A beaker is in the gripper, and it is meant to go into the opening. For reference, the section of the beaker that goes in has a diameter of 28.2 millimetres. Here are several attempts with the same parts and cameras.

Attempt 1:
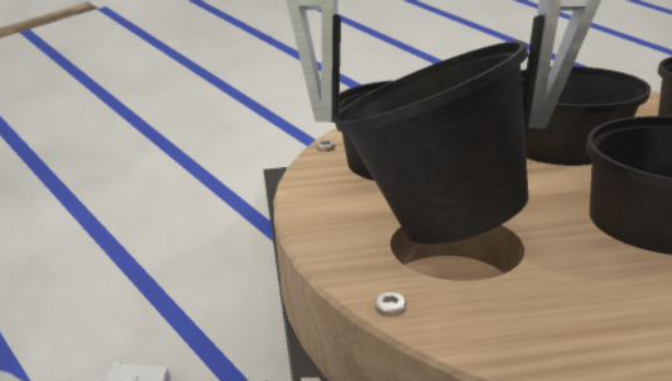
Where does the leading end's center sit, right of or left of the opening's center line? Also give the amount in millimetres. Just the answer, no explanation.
1.2 mm right
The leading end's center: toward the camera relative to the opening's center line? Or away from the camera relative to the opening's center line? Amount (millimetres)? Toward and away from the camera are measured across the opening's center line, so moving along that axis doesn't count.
3.3 mm away
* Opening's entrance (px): [456, 244]

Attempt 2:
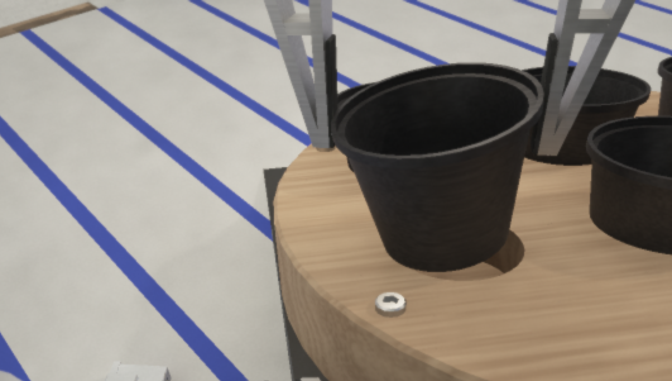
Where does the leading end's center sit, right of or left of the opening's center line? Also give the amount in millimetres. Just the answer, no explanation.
2.8 mm left
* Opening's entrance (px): [456, 244]

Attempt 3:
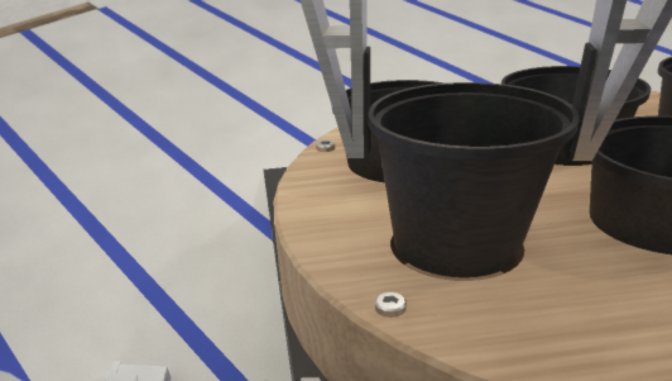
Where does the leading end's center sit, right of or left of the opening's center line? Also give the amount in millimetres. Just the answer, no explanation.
0.0 mm
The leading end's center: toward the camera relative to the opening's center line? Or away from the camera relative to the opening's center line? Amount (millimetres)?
0.0 mm
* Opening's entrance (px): [456, 244]

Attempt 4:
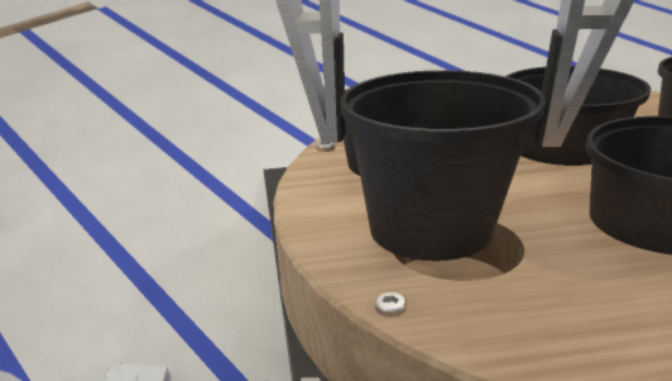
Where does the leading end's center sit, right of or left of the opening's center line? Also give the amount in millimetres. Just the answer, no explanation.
6.2 mm left
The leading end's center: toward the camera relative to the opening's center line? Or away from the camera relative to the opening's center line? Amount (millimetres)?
2.6 mm away
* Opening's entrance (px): [456, 244]

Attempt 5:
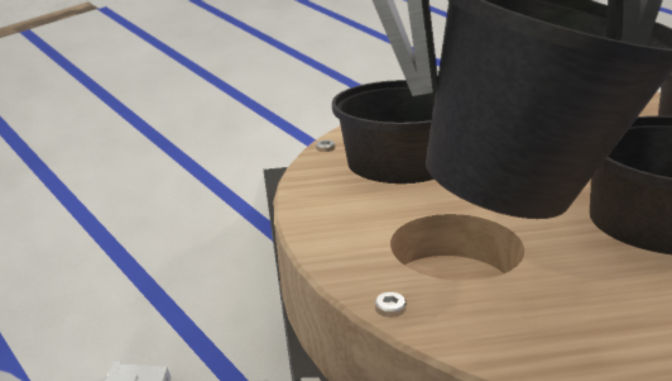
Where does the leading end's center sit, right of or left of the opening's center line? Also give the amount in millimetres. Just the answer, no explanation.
6.7 mm right
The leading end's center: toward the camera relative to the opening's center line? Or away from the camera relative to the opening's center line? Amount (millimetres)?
10.5 mm toward
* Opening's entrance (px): [456, 244]

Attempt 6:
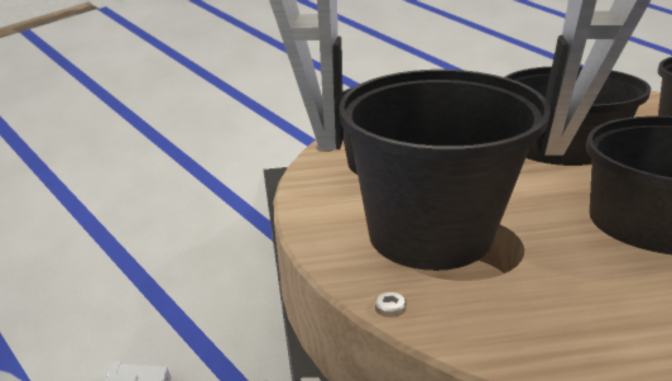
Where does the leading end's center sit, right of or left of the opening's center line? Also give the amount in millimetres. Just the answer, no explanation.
6.2 mm left
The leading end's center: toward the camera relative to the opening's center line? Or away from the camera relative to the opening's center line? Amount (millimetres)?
0.4 mm away
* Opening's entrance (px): [456, 244]
